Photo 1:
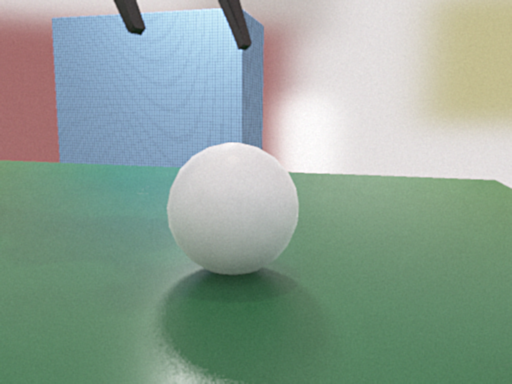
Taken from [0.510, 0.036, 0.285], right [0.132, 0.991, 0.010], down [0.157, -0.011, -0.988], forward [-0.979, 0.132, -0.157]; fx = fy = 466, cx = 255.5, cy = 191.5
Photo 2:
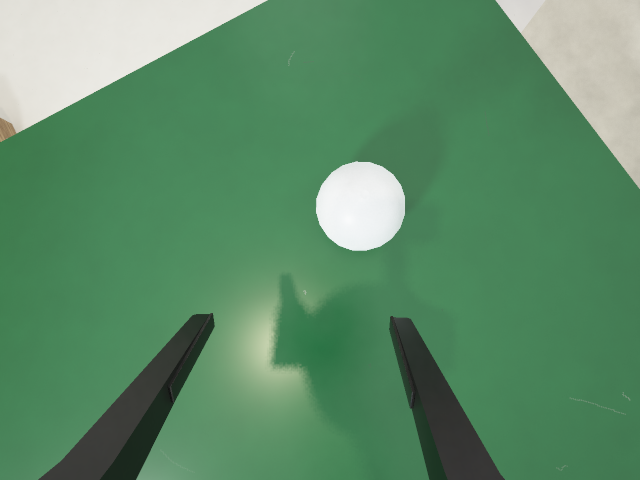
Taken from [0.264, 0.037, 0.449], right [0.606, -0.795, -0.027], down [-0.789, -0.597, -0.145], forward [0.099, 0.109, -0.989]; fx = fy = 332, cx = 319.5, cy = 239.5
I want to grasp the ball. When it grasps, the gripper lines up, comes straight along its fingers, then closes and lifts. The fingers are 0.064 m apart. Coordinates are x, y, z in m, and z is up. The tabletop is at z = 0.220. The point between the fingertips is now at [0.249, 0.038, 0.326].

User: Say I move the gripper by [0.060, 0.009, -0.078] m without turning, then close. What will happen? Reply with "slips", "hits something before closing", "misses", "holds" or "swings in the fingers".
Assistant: holds

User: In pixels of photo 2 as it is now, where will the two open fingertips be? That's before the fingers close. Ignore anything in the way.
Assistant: [308, 220] and [412, 221]

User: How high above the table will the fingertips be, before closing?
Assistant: 0.027 m

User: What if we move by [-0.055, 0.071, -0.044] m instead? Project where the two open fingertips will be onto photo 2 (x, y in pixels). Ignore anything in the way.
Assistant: [68, 313] and [193, 315]

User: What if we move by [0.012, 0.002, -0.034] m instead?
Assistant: [250, 289] and [387, 291]

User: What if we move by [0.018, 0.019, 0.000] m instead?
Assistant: [206, 249] and [376, 251]

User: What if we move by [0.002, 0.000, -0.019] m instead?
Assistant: [231, 312] and [383, 315]
